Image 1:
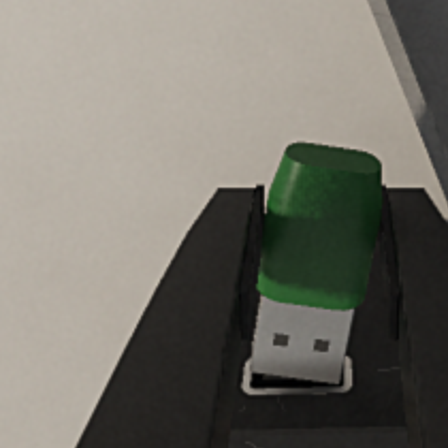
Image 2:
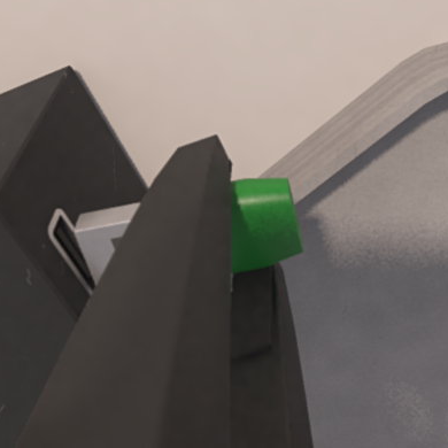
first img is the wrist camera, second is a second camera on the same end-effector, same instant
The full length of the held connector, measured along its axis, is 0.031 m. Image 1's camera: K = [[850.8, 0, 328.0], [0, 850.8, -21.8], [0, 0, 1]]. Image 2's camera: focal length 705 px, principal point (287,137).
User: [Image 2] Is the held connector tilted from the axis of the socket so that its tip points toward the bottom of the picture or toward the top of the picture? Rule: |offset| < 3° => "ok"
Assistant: Up

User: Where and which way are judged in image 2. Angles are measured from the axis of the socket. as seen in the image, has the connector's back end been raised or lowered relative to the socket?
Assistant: it's been lowered.

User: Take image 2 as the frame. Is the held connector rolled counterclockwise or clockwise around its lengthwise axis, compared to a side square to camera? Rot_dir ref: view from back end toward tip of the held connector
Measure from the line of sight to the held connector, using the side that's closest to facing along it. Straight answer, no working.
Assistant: Counterclockwise

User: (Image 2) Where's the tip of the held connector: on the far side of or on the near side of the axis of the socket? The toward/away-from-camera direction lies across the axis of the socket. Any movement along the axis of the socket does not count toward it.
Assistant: Near side

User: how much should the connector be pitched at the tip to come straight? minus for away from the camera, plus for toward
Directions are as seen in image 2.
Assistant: -5.6°

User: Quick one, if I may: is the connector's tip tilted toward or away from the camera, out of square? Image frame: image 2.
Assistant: Toward
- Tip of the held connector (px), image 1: (295,367)
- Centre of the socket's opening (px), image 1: (297,374)
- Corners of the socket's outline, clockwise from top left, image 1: (252,361), (344,359), (344,387), (249,389)
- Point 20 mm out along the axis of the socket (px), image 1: (292,244)
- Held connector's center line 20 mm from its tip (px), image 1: (319,236)
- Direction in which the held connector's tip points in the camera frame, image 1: [-0.16, 0.95, 0.27]
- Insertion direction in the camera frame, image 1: [0.03, 0.96, 0.27]
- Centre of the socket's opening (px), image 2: (77,255)
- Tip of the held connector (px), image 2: (89,254)
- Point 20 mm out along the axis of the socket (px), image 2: (197,210)
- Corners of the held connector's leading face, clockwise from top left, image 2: (79,213), (104,276), (99,295), (72,231)
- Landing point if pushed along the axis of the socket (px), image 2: (75,260)
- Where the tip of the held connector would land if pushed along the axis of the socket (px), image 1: (295,382)

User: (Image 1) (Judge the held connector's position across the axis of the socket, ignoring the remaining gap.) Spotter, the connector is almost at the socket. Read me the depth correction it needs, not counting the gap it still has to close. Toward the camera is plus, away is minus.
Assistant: -1.5 mm

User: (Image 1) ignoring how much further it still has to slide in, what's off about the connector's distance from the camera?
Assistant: it's too close
